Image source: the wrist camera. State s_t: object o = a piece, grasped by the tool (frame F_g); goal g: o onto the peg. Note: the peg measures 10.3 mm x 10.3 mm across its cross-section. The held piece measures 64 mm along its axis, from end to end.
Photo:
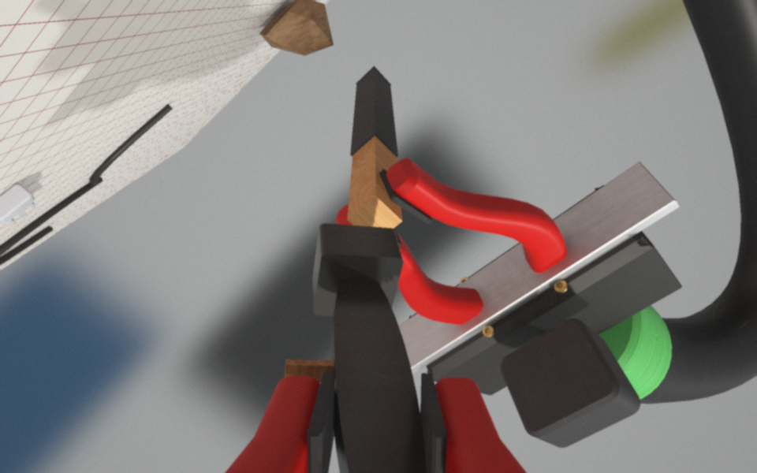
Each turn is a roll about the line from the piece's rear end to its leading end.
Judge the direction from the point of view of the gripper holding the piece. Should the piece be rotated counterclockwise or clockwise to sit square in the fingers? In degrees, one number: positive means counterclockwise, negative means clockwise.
+9.7

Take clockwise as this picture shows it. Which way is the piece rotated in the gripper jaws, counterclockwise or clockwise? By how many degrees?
clockwise, 9.7 degrees

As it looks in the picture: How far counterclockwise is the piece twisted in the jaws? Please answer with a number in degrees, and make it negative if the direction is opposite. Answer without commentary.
-9.7

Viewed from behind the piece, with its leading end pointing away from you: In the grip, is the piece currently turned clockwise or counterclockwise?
clockwise
